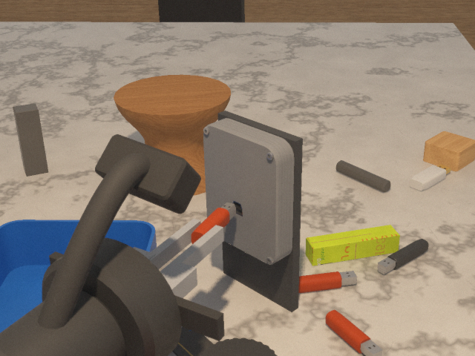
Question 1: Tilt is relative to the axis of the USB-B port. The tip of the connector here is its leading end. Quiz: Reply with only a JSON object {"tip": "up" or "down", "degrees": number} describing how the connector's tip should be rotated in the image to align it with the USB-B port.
{"tip": "down", "degrees": 11}

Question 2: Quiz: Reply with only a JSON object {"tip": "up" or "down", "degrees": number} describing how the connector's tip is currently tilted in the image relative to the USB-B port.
{"tip": "up", "degrees": 11}

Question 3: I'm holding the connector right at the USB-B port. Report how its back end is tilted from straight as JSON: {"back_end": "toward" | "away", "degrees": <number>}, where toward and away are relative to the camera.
{"back_end": "toward", "degrees": 18}

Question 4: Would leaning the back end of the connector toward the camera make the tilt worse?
Yes

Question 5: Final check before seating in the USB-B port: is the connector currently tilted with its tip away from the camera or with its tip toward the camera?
It is tilted with its tip 18° away from the camera.

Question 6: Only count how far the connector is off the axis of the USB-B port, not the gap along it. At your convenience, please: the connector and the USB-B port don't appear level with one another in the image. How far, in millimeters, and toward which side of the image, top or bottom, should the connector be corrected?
Toward the bottom, 2 mm

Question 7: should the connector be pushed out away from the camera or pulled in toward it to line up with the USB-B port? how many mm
pushed out away from the camera, 2 mm
